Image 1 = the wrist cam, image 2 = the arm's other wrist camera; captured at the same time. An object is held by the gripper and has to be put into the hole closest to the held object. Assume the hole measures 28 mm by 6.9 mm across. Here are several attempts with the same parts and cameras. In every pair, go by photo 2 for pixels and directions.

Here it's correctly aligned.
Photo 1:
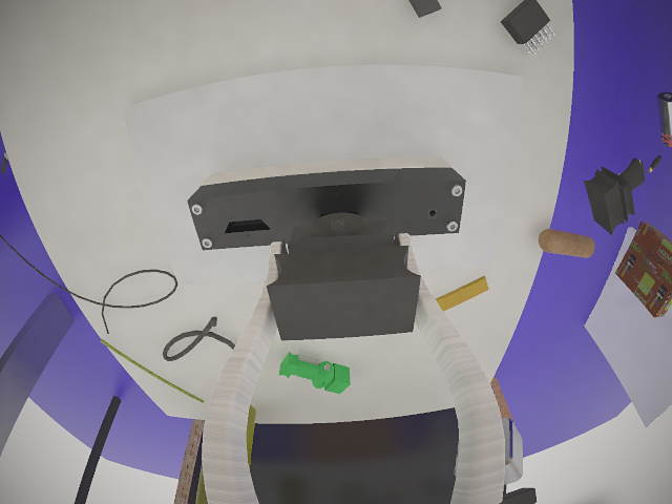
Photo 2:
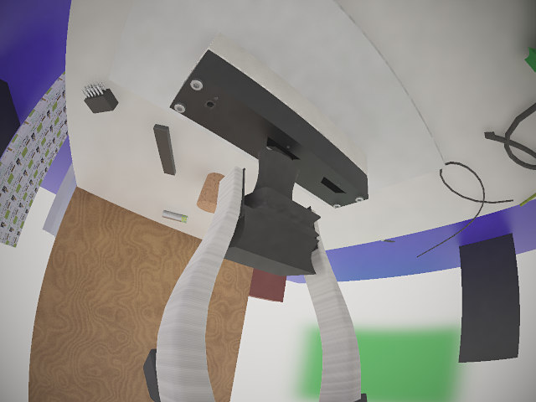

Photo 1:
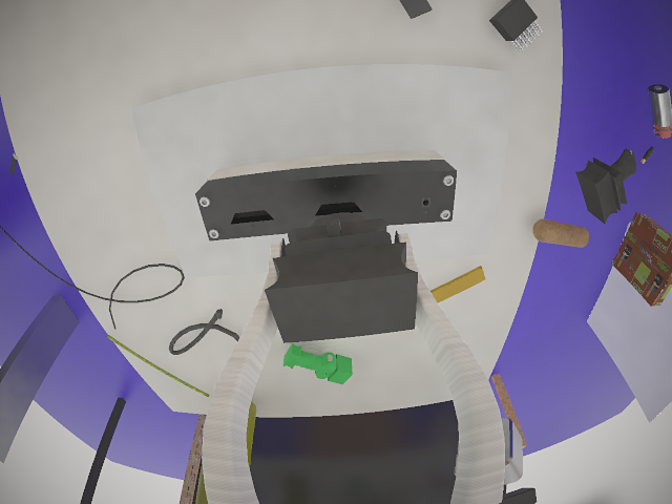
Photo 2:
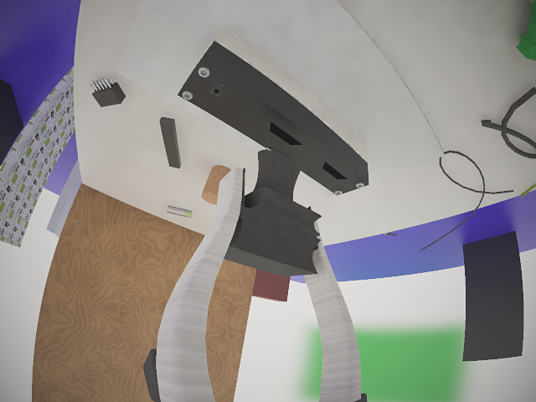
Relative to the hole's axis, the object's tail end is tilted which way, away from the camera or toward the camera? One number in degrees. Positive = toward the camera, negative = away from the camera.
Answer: 0
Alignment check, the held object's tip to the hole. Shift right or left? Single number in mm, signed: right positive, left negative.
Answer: -0.1
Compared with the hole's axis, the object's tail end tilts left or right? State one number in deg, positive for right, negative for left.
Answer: 0
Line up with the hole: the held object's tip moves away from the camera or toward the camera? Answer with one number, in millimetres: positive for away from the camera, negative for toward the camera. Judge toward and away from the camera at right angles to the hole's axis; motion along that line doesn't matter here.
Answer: 0.0
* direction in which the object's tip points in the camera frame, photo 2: [0.16, -0.88, 0.44]

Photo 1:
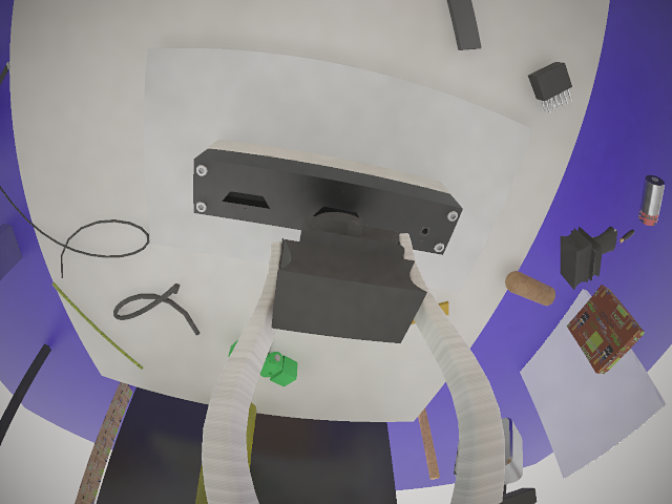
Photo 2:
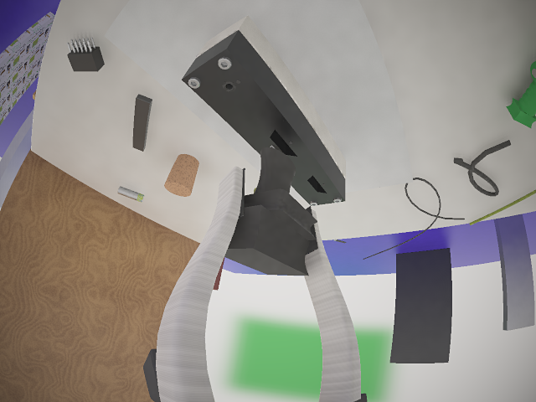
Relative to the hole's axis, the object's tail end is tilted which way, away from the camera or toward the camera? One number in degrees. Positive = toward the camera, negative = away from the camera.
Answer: 0
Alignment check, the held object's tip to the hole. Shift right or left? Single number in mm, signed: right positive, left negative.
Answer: 0.4
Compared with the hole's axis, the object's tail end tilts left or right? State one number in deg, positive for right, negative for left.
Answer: 0
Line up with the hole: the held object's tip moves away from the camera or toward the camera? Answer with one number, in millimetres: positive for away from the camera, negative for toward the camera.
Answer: 0.3
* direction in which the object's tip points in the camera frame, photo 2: [0.15, -0.88, 0.44]

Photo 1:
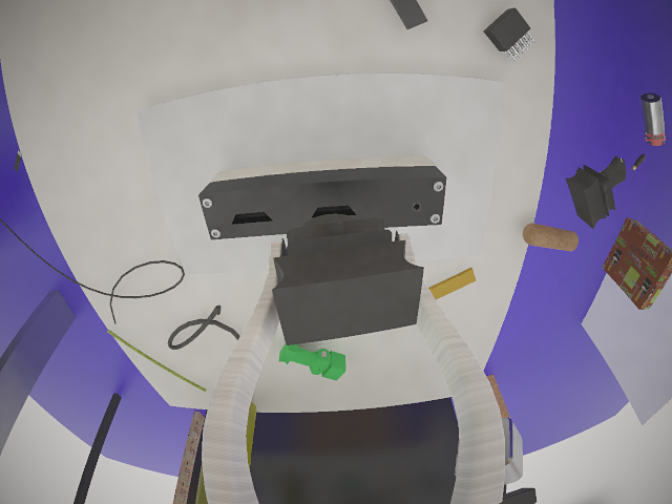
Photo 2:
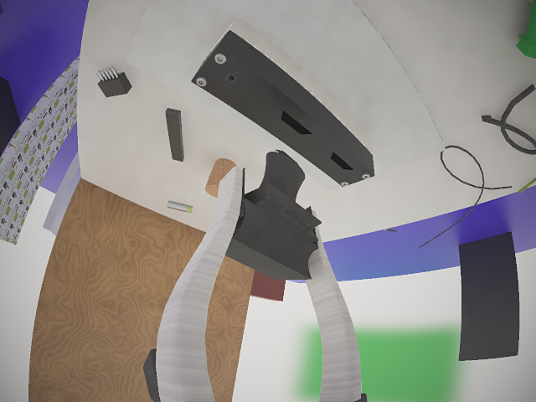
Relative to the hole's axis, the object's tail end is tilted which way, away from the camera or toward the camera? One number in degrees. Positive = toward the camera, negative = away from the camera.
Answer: 4
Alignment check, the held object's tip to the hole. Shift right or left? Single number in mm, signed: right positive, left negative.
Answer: 0.9
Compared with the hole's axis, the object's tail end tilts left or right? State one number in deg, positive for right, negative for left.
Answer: -6
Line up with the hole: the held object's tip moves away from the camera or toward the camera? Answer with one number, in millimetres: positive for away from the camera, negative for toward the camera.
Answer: -6.2
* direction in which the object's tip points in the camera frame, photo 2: [0.26, -0.83, 0.49]
